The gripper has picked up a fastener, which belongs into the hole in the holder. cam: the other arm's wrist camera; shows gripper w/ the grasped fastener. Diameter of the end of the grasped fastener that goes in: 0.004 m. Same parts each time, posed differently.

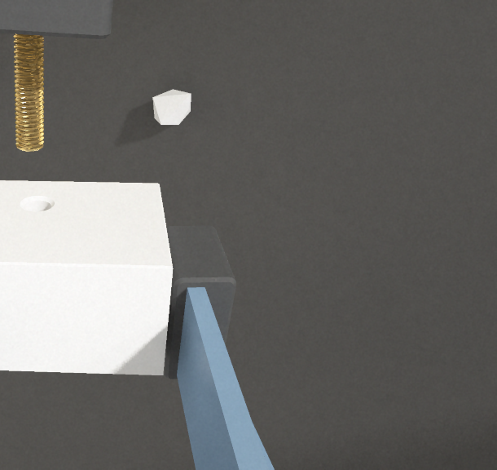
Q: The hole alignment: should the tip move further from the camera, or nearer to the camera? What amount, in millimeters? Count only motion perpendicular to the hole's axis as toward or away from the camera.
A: 4.3 mm further

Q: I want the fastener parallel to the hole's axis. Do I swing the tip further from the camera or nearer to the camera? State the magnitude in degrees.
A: 2° nearer
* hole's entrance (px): (37, 203)
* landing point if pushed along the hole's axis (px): (33, 216)
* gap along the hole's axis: 11.3 mm

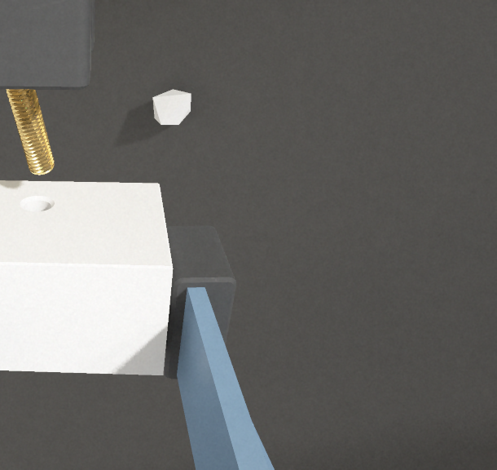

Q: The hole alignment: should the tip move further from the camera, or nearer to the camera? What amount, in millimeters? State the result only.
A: 0.5 mm further

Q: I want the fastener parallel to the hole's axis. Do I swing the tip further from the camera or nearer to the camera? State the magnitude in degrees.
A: 15° nearer
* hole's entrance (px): (37, 203)
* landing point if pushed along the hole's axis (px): (43, 204)
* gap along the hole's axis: 6.4 mm

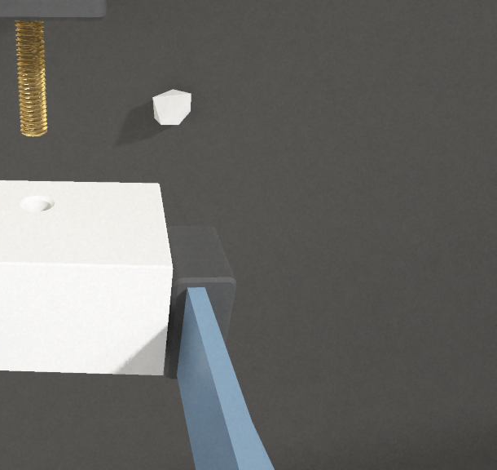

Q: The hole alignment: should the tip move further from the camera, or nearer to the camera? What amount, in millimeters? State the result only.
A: 0.0 mm

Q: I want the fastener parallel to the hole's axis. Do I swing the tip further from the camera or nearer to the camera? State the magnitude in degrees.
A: 0°
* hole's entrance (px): (37, 203)
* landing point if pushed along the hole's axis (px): (37, 203)
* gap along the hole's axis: 11.8 mm
